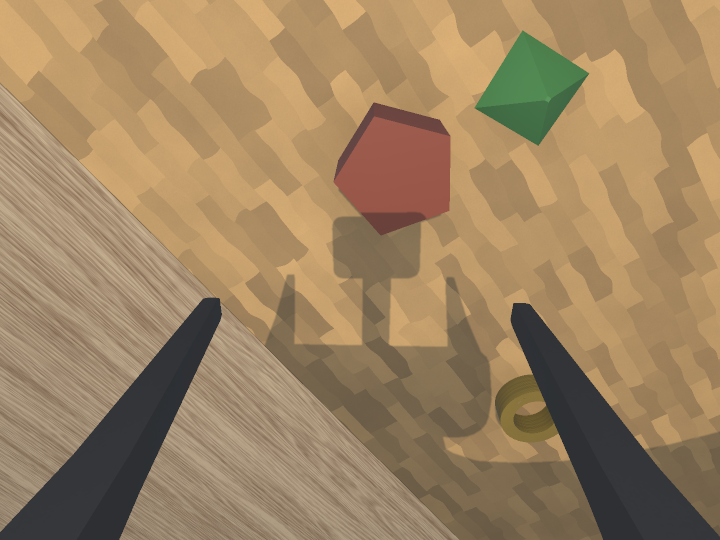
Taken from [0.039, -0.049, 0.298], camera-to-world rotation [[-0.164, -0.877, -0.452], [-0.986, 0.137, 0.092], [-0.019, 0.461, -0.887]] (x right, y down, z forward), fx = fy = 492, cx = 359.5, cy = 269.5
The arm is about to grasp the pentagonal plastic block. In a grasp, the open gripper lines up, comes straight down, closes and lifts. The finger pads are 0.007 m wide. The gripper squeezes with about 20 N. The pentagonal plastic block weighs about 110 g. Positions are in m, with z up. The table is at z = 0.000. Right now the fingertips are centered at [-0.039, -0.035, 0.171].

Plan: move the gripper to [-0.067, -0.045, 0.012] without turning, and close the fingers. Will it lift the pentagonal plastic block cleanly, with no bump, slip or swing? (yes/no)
no

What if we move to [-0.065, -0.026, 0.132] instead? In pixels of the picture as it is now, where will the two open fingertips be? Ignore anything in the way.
[243, 313] and [464, 317]

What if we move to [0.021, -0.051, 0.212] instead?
[142, 122] and [658, 129]

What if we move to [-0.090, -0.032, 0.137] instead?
[272, 368] and [485, 372]

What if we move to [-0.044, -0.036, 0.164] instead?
[232, 307] and [508, 312]
